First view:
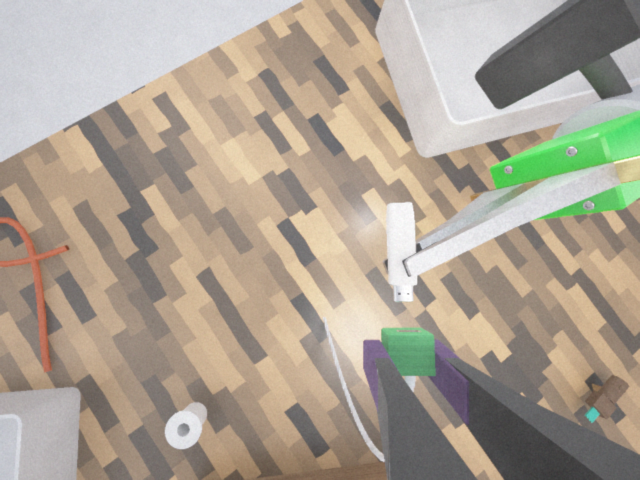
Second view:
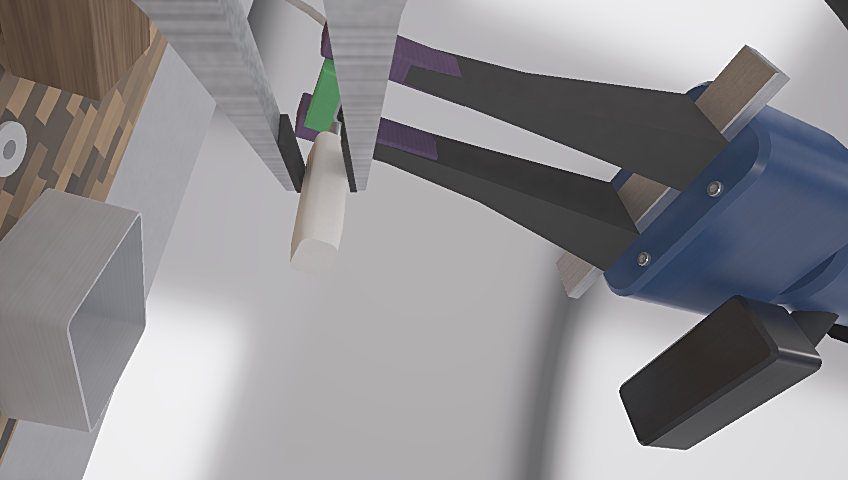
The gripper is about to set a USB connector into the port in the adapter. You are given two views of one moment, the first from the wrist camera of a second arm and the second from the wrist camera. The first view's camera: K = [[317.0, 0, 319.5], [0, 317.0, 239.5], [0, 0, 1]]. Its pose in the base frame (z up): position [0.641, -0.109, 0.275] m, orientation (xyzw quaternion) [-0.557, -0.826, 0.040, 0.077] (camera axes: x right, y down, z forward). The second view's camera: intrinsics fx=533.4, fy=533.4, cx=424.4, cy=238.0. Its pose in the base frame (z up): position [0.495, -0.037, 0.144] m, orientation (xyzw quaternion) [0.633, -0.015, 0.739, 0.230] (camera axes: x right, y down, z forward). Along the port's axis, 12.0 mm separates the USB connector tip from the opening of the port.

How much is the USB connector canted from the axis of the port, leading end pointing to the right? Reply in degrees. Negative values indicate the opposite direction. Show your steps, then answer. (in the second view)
Leading end at (331, 134)
30 mm back along its center line: (319, 217)
If it were straight, that would be at (314, 212)
The difference has a component of 5.7 px to the right
At about 4.93 px/mm, that's 5.7 / 4.93 = 1.2 mm
Its back end leans asin(1.2 / 30) = 2° that way, so its leading end points to the left
Final answer: -2
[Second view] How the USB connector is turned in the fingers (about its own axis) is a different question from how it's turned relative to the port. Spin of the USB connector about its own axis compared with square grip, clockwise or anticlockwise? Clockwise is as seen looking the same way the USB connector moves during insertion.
Clockwise
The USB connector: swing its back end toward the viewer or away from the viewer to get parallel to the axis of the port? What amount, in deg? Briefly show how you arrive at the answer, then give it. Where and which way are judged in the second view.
Leading end at (331, 134)
30 mm back along its center line: (319, 217)
If it were straight, that would be at (314, 212)
The difference has a component of 3.7 px away from the viewer
At about 3.63 px/mm, that's 3.7 / 3.63 = 1.0 mm
Its back end leans asin(1.0 / 30) = 2° that way, so its leading end points toward the viewer
Final answer: 2° toward
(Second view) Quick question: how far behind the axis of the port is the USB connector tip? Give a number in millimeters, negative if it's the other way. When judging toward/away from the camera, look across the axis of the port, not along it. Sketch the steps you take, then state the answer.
The second view: leading end at (331, 134), port at (345, 108)
The first view: leading end at (403, 301), port at (408, 331)
Let g be the gap along the axis, d the offset away from the second view's camera, and s the offset to the right in the second view
s ≈ -2.1 mm
In the second view it looks 6.9 mm out along the axis: 0.5 g + 0.87 d + 0.01 s = 6.9
In the first view it looks 12.1 mm out along the axis: 0.99 g - 0.07 d - 0.16 s = 12.1
Solving: g = 12.0 mm, d = 1.1 mm
Final answer: +1.1
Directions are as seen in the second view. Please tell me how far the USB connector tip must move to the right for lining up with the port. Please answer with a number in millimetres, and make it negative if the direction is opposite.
+2.1
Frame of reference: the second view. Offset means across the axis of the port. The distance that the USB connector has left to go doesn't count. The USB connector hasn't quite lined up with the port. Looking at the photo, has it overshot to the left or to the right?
It has overshot to the left.
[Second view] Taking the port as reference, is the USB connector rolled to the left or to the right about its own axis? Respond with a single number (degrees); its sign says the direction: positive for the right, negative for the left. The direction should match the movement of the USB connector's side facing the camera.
+3
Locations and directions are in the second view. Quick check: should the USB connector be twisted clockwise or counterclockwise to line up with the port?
counterclockwise
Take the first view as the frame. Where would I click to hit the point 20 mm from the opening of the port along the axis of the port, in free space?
(407, 282)
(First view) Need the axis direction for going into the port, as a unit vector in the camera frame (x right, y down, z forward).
[0.00, 0.99, -0.10]
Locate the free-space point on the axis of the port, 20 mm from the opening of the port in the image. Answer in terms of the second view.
(337, 151)
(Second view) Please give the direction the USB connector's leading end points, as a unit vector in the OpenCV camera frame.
[-0.04, -0.71, 0.70]
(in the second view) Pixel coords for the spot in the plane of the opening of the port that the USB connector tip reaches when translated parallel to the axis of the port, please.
(336, 110)
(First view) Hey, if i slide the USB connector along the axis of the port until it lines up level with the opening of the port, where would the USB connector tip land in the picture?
(404, 330)
